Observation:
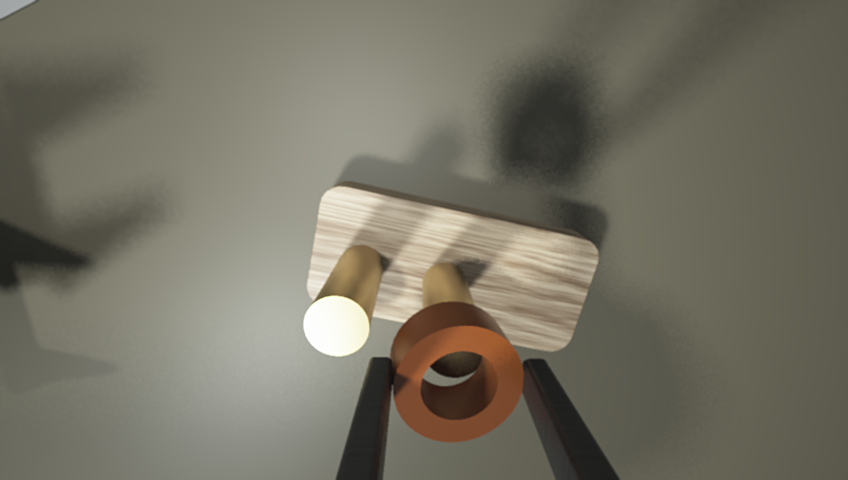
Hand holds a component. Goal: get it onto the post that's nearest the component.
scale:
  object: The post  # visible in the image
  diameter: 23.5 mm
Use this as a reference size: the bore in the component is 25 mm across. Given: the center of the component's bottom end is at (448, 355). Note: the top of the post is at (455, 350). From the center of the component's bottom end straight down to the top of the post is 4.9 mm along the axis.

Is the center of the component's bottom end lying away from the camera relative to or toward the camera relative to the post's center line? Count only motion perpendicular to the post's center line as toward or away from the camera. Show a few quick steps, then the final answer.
Leading end at (448, 355), post at (455, 350)
Gap along the axis ≈ 4.9 mm
Pushed straight on, it lands at (447, 348)
Its miss has a component of 2.4 px toward the camera
Scale that way ≈ 2.43 px/mm
Offset = 2.4 / 2.43 = 1.0 mm
=> Toward

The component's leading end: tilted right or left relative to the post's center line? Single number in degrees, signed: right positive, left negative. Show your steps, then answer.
Leading end at (448, 355)
10 mm back along its center line: (454, 370)
If it were straight, that would be at (450, 370)
The difference has a component of 3.5 px right
At about 2.99 px/mm, that's 3.5 / 2.99 = 1.2 mm
Its tail end leans asin(1.2 / 10) = 7° that way, so its leading end points left
=> -7

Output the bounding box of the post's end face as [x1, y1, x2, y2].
[423, 321, 486, 377]

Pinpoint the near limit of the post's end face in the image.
(451, 321)

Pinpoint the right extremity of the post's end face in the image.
(486, 345)

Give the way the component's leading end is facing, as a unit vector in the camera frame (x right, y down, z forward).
[-0.12, -0.27, 0.95]

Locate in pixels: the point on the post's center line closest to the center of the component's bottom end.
(456, 356)

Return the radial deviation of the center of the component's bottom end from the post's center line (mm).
2.9 mm
